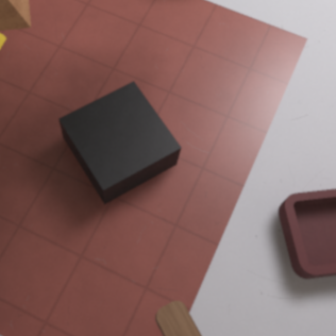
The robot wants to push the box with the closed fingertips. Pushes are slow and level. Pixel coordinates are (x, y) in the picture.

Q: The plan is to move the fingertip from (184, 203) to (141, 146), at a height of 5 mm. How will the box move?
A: It slides, and turns counterclockwise by about 20° (seen from above).
